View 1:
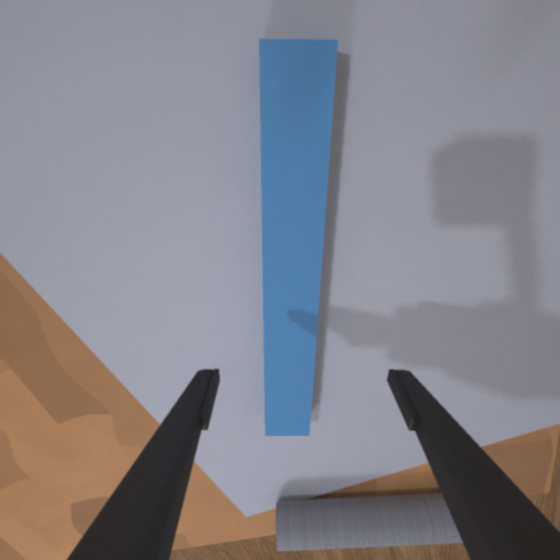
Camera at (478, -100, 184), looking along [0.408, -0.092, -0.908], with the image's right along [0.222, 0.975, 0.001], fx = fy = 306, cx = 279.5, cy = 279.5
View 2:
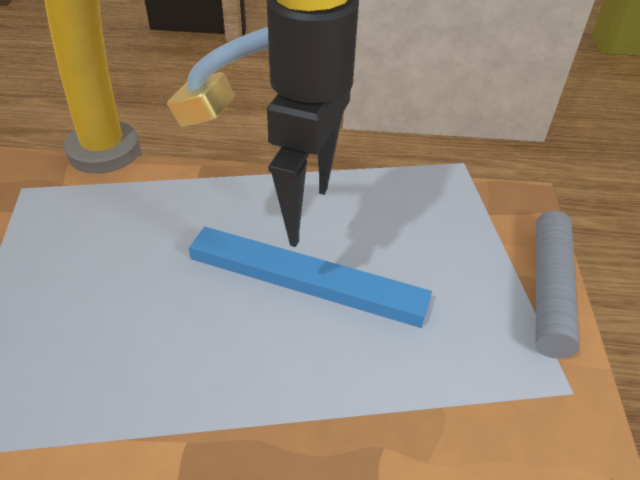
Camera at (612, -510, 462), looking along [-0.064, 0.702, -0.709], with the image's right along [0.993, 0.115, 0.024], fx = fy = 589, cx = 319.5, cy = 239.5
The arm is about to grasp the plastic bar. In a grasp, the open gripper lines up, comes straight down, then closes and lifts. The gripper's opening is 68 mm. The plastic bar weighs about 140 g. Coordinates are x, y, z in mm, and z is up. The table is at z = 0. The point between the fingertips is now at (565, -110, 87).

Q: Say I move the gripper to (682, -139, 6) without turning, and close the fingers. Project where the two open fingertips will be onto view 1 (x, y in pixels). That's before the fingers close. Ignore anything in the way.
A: (246, 419) and (330, 419)

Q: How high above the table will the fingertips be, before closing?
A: 6 mm

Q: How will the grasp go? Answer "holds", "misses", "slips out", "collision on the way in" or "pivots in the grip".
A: holds

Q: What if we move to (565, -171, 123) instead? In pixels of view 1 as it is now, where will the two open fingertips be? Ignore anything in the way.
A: (17, 485) and (231, 485)

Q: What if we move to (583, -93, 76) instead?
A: (271, 381) and (419, 381)

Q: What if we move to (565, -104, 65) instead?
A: (240, 338) and (385, 338)

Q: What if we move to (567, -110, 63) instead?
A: (230, 342) and (371, 342)

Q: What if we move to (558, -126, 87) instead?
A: (177, 368) and (346, 368)

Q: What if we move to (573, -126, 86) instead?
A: (191, 392) and (350, 392)

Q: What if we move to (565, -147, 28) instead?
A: (177, 314) and (292, 315)

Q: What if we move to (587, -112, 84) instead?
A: (232, 407) and (384, 407)
